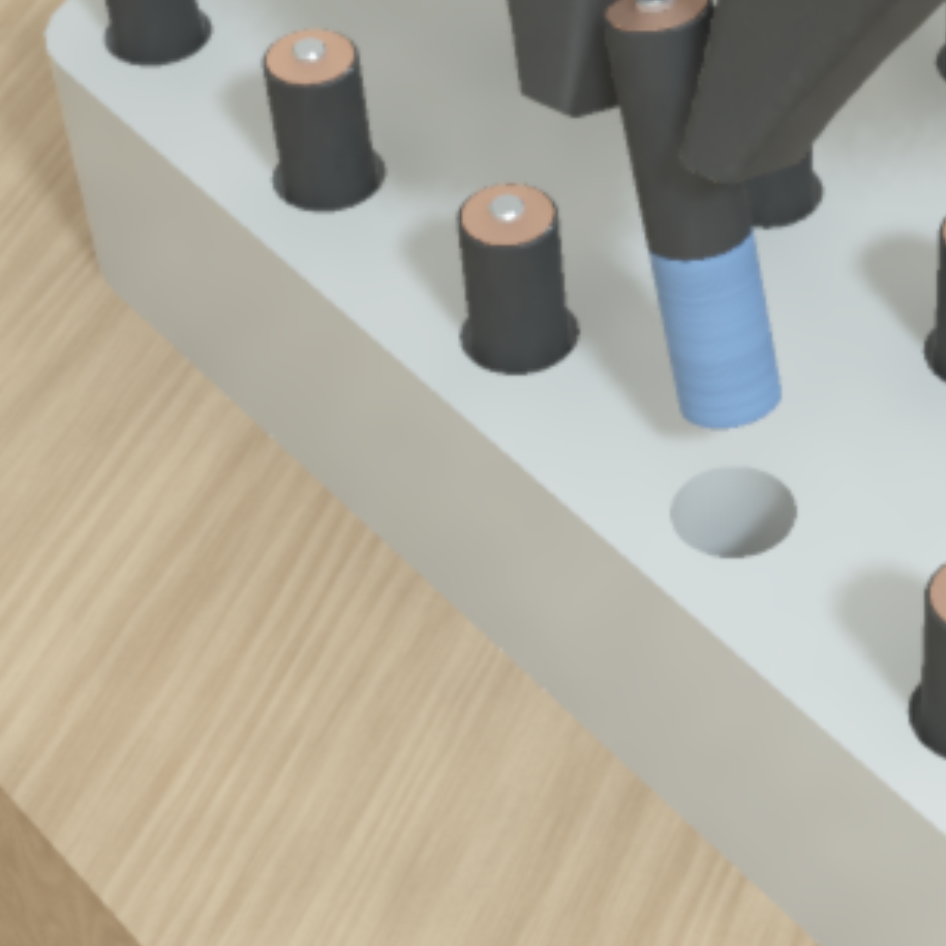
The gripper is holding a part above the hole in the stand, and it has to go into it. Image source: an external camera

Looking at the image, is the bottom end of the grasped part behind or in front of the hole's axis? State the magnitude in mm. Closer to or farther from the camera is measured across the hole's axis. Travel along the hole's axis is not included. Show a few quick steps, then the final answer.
Tip at x=731, y=403, hole at x=733, y=511
Gap along the axis ≈ 7.6 mm
Pushed straight in, it lands at x=733, y=455
Its miss has a component of 56.2 px away from the viewer
Scale that way ≈ 7.07 px/mm
Offset = 56.2 / 7.07 = 7.9 mm
=> Behind, 7.9 mm
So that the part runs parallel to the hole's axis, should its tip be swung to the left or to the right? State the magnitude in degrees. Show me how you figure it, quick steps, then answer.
Tip at x=731, y=403
30 mm back along its center line: x=682, y=140
If it were straight, that would be at x=724, y=174
The difference has a component of 41.7 px to the left
At about 10.6 px/mm, that's 41.7 / 10.6 = 3.9 mm
Its back end leans asin(3.9 / 30) = 7° that way, so its tip points to the right
=> Left, 7°
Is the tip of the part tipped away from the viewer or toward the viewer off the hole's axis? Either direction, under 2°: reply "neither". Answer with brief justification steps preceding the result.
If it were straight, the part would be seen about 45° from end-on
It's seen about 58° from end-on
Its back end leans 58 - 45 = 13° away from the viewer, so its tip points toward the viewer
=> Toward
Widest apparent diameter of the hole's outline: 127 px
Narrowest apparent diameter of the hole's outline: 92 px
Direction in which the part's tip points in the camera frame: [0.13, 0.82, 0.55]
